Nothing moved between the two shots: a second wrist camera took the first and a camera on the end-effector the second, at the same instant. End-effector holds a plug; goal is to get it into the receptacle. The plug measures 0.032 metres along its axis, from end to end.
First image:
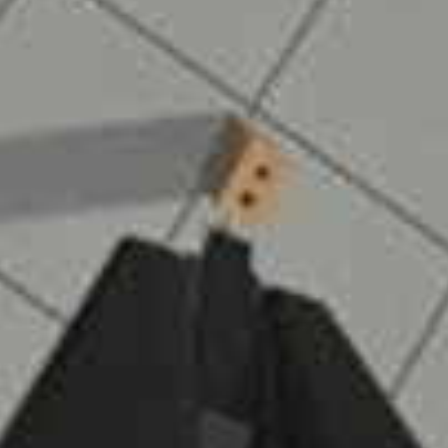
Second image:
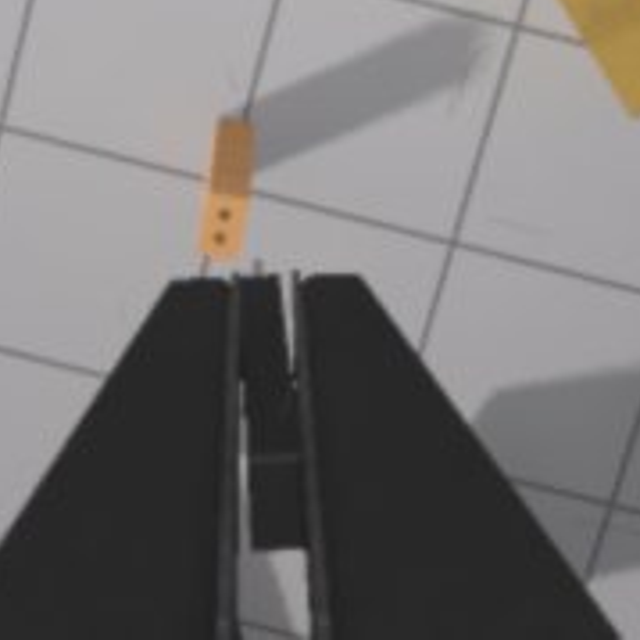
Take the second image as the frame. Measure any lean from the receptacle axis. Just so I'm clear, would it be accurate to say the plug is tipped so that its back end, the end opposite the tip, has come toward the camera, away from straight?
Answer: Yes
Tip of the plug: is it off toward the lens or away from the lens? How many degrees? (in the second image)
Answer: Away from the lens, 10°
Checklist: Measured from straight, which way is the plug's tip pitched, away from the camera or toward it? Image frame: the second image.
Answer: The tip is pitched 10° away from the camera.
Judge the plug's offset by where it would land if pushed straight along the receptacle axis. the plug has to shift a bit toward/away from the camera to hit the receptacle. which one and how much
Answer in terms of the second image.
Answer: away, 3.1 mm
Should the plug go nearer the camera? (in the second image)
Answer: No
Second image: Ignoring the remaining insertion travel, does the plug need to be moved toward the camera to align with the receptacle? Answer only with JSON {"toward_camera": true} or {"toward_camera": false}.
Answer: {"toward_camera": false}
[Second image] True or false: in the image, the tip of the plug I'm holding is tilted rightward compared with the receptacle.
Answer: False
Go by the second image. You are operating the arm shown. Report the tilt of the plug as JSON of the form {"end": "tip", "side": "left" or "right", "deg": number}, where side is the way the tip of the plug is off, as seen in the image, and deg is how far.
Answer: {"end": "tip", "side": "left", "deg": 3}
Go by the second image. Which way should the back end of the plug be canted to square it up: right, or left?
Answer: It should be canted left.
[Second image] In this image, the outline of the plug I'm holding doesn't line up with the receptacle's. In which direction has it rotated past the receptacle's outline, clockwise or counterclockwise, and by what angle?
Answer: Counterclockwise, 12°.
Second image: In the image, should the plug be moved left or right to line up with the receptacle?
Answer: Left
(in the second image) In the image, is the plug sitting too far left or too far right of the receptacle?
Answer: Right
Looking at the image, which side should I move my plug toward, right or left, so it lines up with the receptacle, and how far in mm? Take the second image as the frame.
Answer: Left, 3.7 mm
